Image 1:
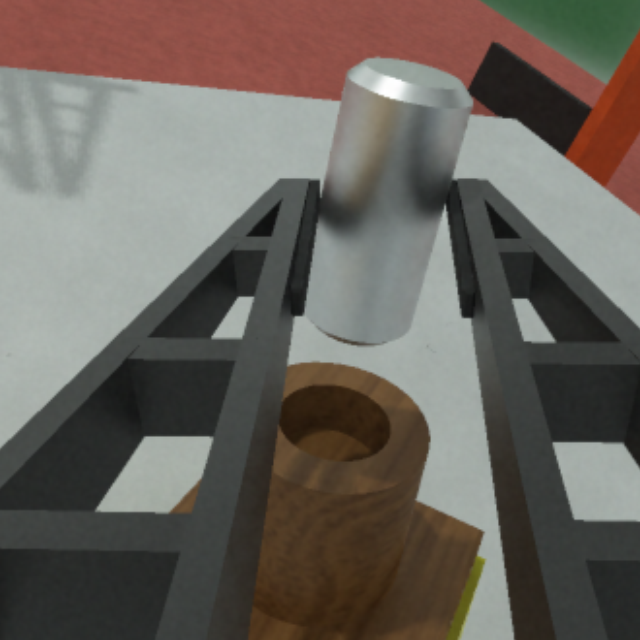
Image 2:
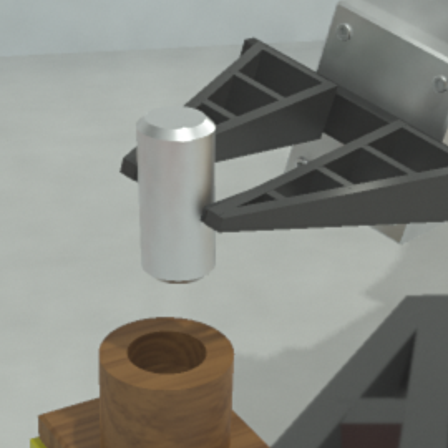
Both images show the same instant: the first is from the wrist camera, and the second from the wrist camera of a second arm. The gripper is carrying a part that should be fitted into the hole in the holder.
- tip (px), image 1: [353, 320]
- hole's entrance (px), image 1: [334, 420]
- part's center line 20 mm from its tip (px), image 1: [381, 205]
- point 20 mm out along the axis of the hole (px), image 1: [353, 322]
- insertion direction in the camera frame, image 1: [-0.17, 0.91, 0.38]
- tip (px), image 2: [178, 270]
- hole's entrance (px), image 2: [167, 352]
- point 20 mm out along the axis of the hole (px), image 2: [167, 284]
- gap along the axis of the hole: 22.6 mm
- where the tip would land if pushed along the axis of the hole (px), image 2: [177, 346]
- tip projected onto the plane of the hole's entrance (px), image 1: [331, 433]

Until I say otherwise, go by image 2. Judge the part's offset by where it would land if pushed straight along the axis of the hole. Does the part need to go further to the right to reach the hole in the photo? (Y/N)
N

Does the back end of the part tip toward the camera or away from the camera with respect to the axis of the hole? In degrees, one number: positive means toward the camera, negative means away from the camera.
-1

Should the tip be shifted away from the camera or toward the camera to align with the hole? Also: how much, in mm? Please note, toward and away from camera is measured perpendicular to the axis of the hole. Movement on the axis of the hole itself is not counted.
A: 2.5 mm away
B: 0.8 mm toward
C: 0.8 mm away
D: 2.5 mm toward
D

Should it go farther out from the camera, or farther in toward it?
Farther in toward the camera, 2.5 mm.

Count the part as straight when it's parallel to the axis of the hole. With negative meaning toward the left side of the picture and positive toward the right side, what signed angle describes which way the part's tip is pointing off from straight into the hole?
+2°

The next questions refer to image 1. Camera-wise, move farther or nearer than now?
Farther

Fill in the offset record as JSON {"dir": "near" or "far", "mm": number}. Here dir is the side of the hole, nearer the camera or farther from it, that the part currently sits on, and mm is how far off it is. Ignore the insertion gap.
{"dir": "near", "mm": 3.6}

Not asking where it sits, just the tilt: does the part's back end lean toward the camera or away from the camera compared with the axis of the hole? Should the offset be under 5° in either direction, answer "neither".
neither

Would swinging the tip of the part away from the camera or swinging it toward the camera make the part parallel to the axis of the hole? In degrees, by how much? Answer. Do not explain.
0°
